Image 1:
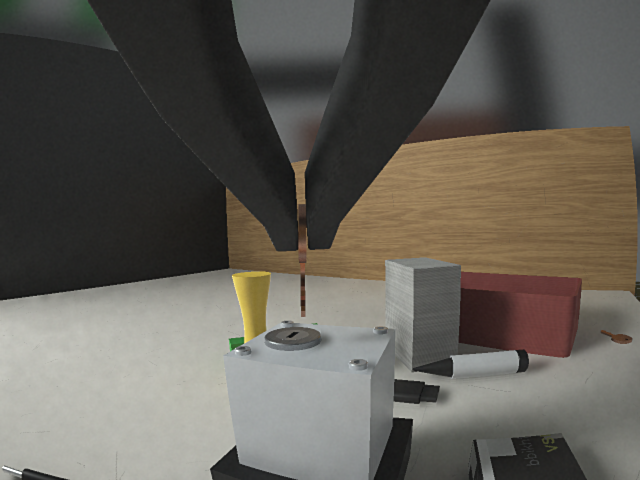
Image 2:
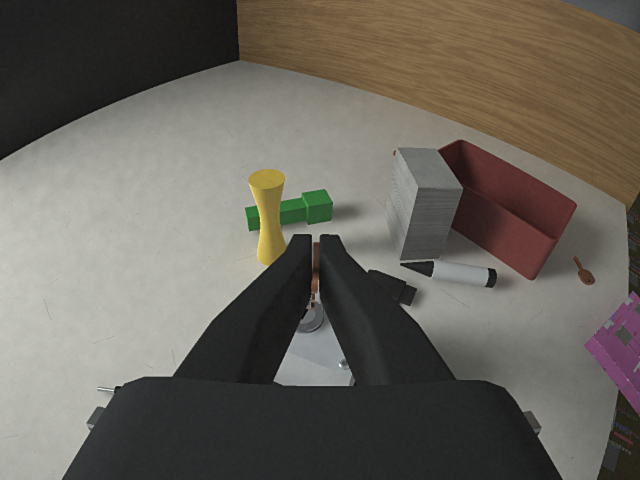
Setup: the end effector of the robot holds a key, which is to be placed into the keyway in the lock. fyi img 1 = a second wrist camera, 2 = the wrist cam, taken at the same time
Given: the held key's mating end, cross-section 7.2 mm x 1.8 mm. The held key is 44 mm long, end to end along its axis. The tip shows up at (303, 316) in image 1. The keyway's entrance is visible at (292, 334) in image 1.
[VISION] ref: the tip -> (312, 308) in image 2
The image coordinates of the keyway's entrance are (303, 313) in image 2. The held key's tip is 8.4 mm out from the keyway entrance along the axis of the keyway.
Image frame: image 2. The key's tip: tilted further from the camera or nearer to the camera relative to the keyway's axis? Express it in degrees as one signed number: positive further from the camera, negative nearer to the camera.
0

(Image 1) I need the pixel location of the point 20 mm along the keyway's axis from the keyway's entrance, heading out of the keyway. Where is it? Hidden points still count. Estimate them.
(290, 287)

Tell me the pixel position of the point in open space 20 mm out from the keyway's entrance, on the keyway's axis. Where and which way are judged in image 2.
(303, 291)

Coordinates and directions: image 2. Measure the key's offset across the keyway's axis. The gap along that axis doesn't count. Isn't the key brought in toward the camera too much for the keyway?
Yes

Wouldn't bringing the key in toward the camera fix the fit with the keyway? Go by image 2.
No

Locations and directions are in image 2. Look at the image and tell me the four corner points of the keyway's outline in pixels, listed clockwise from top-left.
(304, 307), (308, 309), (302, 319), (298, 318)

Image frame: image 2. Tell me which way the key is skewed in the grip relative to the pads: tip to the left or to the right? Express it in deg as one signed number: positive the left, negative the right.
+3

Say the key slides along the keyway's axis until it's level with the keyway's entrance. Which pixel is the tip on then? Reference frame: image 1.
(304, 336)

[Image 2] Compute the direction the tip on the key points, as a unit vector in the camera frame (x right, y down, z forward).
[-0.06, 0.72, 0.69]

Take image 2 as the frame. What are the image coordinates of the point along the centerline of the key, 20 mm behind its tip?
(313, 285)

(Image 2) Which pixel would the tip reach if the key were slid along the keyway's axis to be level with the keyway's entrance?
(311, 317)

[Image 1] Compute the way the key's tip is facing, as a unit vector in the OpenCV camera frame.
[0.00, 1.00, 0.06]

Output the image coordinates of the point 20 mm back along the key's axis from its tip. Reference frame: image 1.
(302, 266)

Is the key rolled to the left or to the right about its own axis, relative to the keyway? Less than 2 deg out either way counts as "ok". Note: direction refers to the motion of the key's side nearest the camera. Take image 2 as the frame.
Right
